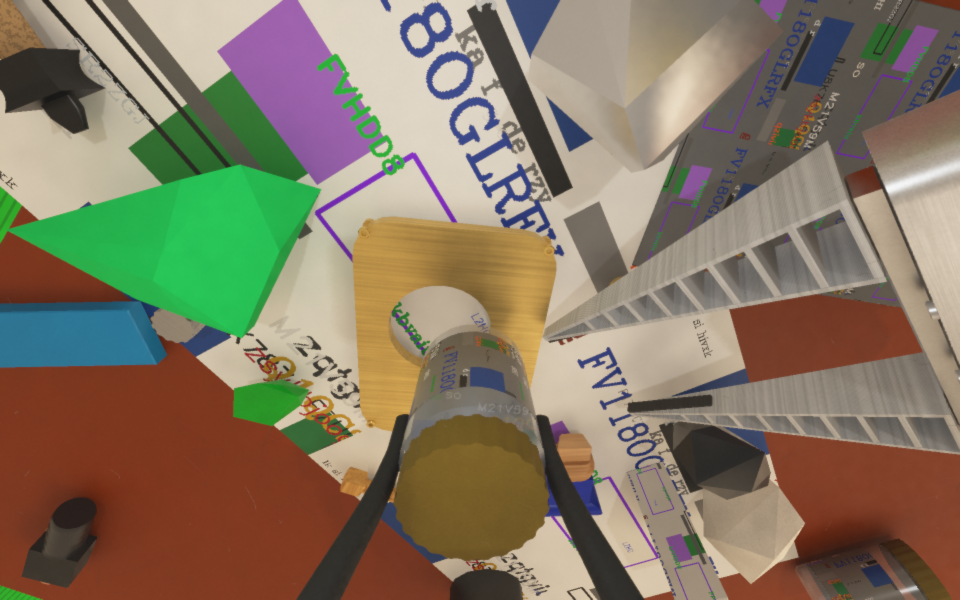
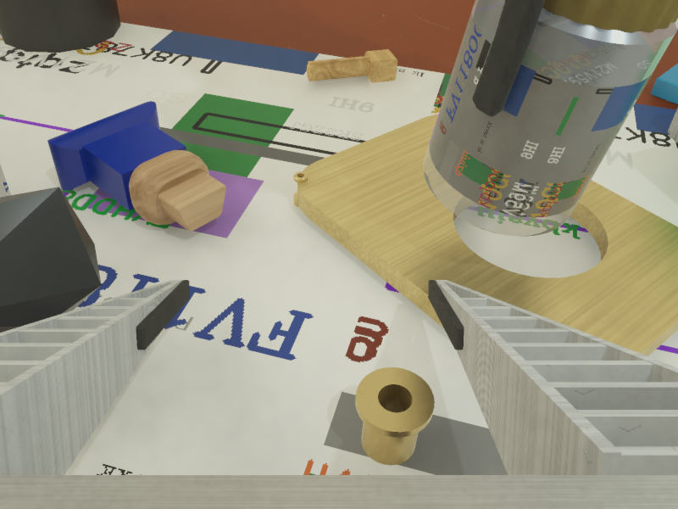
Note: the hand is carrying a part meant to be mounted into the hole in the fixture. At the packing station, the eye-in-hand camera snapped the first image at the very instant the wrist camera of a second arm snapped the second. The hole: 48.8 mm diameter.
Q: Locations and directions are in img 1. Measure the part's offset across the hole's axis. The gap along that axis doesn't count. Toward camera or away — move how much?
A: 5.7 mm toward the camera.

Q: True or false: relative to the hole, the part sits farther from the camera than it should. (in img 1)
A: True

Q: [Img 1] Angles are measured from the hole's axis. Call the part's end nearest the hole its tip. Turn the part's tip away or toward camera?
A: toward

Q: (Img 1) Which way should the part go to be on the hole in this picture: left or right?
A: left

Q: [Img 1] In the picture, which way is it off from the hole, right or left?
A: right

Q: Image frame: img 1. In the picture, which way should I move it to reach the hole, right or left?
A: left
